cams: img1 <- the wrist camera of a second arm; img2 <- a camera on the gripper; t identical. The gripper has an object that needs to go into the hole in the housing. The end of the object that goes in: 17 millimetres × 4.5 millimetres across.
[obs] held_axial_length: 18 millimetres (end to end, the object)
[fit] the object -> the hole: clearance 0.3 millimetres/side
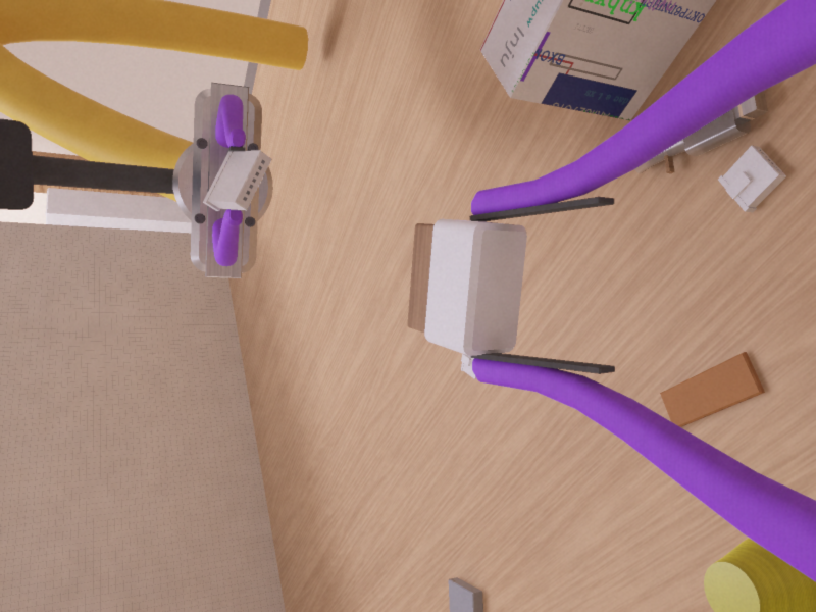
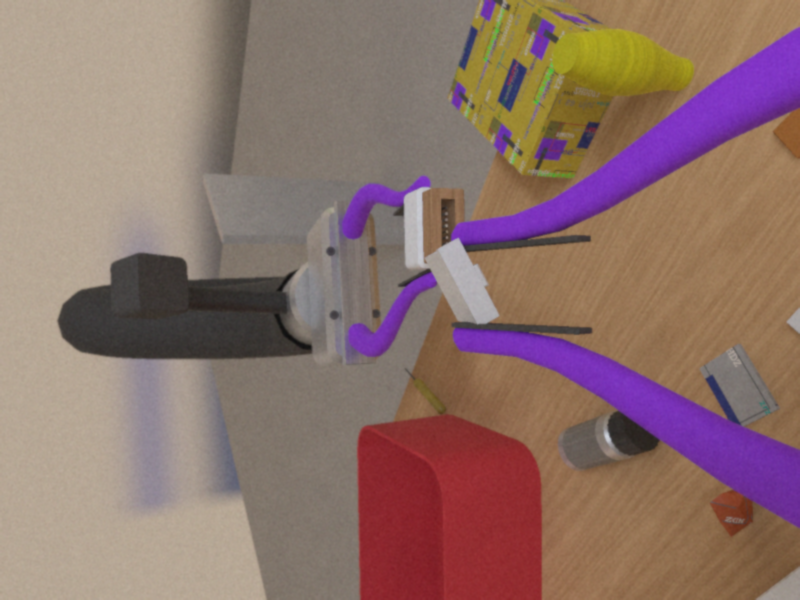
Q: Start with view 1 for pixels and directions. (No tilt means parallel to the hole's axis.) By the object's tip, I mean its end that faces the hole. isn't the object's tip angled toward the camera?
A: no
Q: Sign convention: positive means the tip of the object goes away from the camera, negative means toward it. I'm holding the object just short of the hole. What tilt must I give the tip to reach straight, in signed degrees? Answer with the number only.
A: -9.4
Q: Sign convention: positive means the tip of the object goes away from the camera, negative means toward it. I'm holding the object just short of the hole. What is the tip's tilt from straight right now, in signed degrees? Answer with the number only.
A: 9.4
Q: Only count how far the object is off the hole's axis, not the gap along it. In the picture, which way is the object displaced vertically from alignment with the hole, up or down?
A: Up
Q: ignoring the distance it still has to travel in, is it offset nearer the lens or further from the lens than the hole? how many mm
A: nearer the lens, 24.6 mm
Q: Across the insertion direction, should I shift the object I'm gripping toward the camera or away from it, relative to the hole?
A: I should shift it away from the camera.
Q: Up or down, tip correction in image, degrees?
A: Down 1.7°
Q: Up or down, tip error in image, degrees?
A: Up 1.7°
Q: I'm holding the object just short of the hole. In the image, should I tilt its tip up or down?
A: Down
